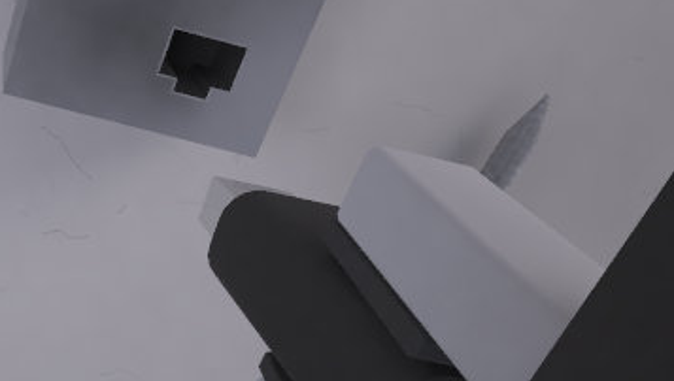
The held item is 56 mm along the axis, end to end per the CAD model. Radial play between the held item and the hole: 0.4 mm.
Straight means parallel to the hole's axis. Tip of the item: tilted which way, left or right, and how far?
4° to the left
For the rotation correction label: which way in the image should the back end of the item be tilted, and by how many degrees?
Left, 4°
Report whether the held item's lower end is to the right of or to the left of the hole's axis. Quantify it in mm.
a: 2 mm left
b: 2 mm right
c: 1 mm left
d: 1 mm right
b
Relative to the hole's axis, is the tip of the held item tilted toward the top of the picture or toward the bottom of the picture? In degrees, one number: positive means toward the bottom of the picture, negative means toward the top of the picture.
5
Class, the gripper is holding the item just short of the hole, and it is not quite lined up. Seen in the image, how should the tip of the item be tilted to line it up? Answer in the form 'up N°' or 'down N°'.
up 5°
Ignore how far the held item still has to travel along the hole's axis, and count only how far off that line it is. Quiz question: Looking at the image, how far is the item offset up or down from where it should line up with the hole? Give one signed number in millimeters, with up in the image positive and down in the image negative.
-13 mm
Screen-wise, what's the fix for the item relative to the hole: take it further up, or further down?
Take it further up on the screen.
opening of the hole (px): [202, 60]
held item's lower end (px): [243, 205]
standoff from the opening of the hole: 27 mm
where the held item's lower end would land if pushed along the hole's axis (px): [205, 140]
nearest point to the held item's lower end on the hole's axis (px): [242, 112]
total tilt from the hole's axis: 6°
